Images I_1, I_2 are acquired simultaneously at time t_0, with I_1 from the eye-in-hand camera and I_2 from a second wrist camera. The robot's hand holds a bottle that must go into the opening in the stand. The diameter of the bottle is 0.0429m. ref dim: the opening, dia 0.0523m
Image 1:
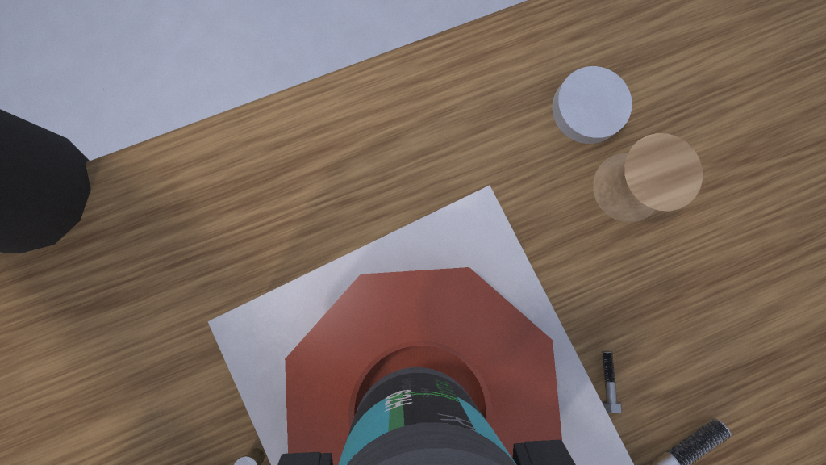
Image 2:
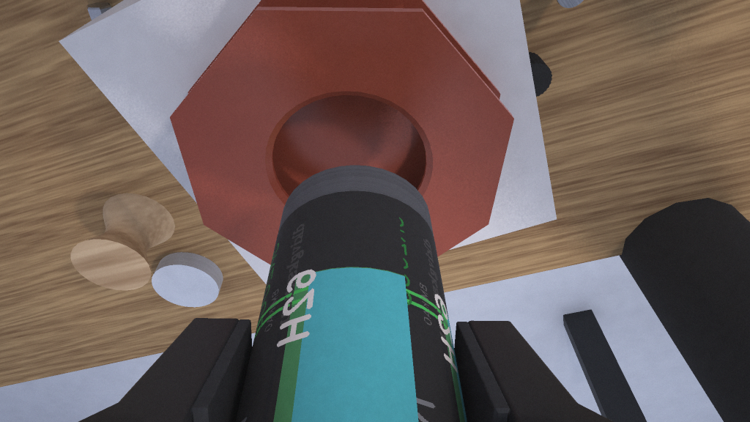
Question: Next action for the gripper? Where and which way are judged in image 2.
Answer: It's lined up and straight, so guide it straight in.
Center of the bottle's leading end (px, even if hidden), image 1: x=416, y=431
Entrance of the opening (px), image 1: x=420, y=414
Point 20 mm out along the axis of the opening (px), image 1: x=423, y=429
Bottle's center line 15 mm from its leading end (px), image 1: x=418, y=445
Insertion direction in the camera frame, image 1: [-0.03, 0.12, 0.99]
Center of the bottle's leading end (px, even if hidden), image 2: x=356, y=222
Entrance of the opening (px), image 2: x=349, y=169
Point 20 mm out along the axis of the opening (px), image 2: x=347, y=207
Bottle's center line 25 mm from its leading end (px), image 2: x=355, y=288
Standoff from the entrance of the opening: 26 mm
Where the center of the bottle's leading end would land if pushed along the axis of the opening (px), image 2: x=357, y=172
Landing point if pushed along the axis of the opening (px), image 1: x=413, y=412
